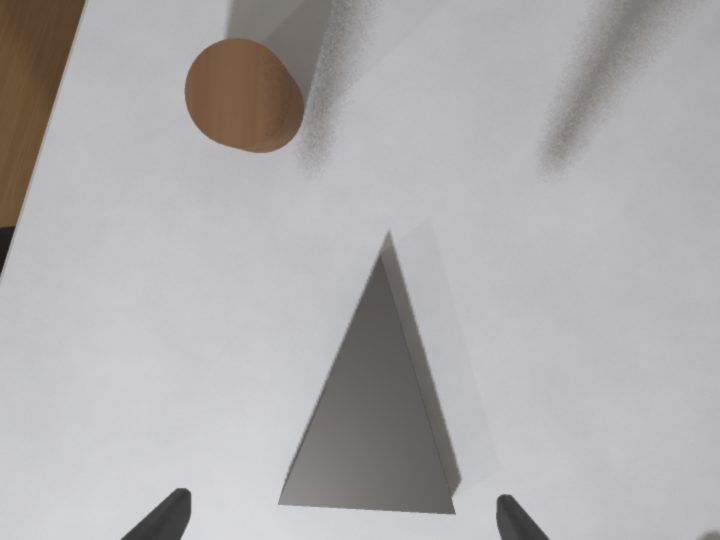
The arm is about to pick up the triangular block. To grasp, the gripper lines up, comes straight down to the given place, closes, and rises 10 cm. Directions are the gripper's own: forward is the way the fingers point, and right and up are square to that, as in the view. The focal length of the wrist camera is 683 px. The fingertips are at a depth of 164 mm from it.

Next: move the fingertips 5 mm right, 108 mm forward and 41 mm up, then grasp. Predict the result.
It's held firmly, and lifts cleanly.
